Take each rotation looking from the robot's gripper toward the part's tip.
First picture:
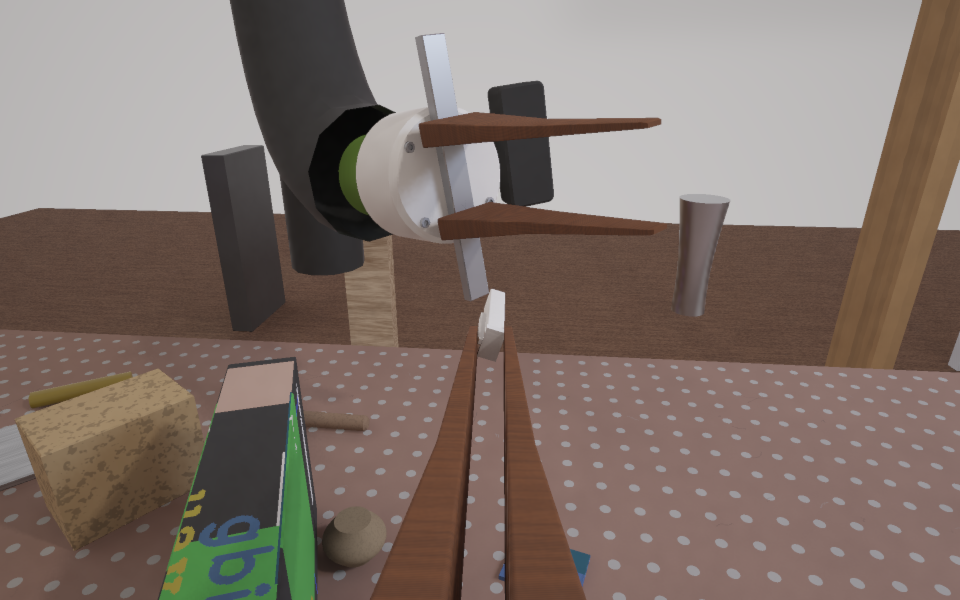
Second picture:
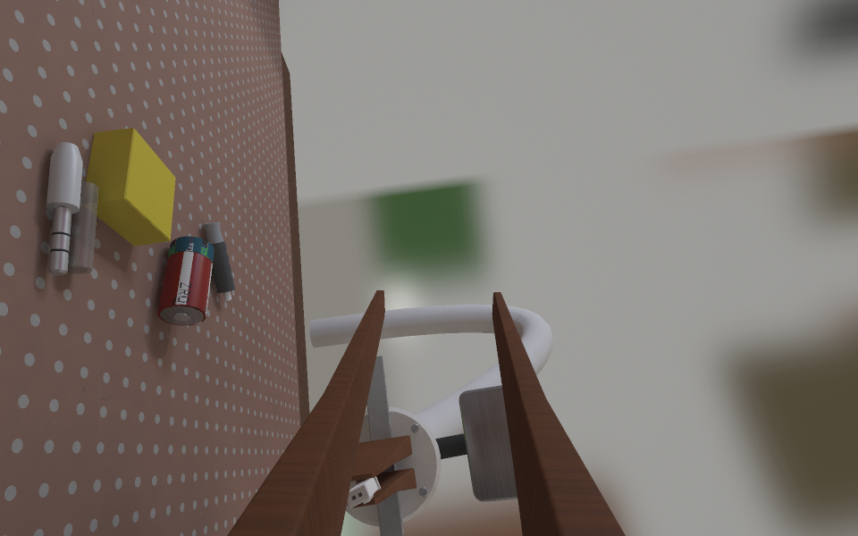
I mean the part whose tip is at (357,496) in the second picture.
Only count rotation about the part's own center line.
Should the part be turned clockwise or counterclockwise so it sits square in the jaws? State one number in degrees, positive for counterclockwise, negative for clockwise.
17
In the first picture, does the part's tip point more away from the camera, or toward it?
away
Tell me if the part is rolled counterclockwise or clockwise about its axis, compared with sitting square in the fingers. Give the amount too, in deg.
clockwise, 17°
